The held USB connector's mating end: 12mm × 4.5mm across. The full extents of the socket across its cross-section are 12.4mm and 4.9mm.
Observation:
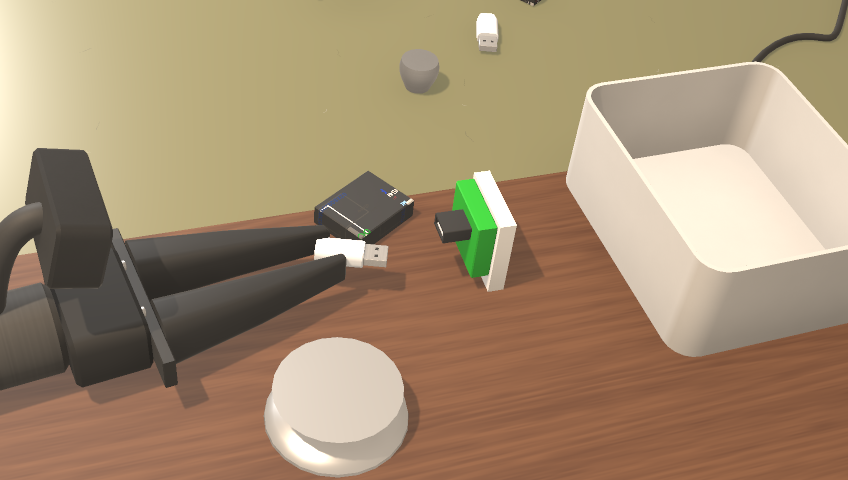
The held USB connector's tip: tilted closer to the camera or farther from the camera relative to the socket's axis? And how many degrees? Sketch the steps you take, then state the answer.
If it were straight, the held USB connector would be seen about 77° from end-on
It's seen about 91° from end-on
Its tail end leans 91 - 77 = 14° farther from the camera, so its tip points closer to the camera
So: closer, 14 deg
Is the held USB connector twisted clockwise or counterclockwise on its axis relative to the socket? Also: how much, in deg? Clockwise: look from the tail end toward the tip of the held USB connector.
counterclockwise, 4 deg
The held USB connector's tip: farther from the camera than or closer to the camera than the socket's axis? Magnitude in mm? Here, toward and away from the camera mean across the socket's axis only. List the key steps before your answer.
Tip at (387, 256), socket at (439, 228)
Gap along the axis ≈ 28.3 mm
Pushed straight in, it lands at (439, 248)
Its miss has a component of 2.4 px farther from the camera
Scale that way ≈ 0.54 px/mm
Offset = 2.4 / 0.54 = 4.4 mm
So: farther, 4.4 mm
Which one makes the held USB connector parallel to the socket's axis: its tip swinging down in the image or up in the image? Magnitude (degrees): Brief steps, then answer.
Tip at (387, 256)
30 mm back along its center line: (329, 251)
If it were straight, that would be at (330, 265)
The difference has a component of 13.7 px up in the image
At about 1.96 px/mm, that's 13.7 / 1.96 = 7.0 mm
Its tail end leans asin(7.0 / 30) = 13° that way, so its tip points down in the image
So: up, 13 deg
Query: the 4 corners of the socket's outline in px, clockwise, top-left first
(436, 216), (443, 233), (442, 239), (435, 223)
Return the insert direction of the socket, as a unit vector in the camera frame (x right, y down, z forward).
[0.95, -0.14, 0.27]
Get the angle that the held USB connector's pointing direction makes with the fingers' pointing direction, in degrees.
29 deg
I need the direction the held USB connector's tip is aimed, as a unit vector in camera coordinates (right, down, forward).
[1.00, 0.09, 0.01]
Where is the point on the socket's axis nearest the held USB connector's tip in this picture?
(386, 235)
